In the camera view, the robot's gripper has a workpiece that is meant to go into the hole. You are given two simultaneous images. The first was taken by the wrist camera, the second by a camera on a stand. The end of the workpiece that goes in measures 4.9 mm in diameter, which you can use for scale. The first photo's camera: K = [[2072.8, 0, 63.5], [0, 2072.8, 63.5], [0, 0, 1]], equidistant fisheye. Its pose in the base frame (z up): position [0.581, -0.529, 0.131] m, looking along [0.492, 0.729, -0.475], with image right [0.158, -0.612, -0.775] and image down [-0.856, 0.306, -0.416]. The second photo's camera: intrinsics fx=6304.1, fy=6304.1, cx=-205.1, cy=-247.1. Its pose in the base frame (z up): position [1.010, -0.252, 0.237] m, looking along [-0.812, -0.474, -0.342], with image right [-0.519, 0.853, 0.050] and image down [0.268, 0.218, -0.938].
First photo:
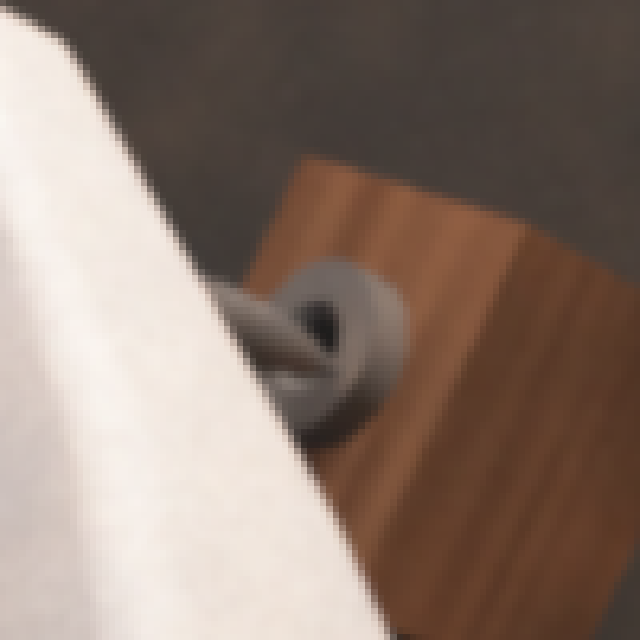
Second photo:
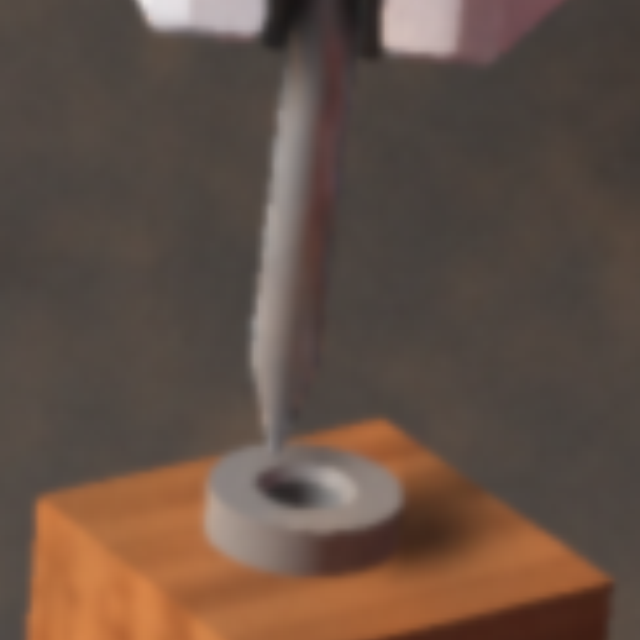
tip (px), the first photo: (339, 373)
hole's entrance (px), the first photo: (306, 345)
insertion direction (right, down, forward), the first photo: [0.78, 0.42, 0.48]
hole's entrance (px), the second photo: (305, 486)
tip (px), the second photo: (274, 452)
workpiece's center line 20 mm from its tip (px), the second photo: (304, 198)
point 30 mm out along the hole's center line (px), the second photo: (338, 99)
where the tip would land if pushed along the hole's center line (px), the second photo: (274, 454)
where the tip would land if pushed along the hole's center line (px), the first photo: (341, 373)

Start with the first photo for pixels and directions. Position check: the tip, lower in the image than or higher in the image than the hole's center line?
lower

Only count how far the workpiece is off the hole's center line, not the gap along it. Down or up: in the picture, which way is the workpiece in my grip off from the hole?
down

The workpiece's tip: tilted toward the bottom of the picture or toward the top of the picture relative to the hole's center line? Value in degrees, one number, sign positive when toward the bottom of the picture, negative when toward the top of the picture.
-2

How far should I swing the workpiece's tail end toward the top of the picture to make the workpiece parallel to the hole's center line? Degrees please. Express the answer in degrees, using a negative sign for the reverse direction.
2

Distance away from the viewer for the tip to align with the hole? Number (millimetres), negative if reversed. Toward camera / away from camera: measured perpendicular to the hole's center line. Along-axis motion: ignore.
5.2

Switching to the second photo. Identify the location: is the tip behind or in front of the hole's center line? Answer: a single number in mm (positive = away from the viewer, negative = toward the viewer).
4.6
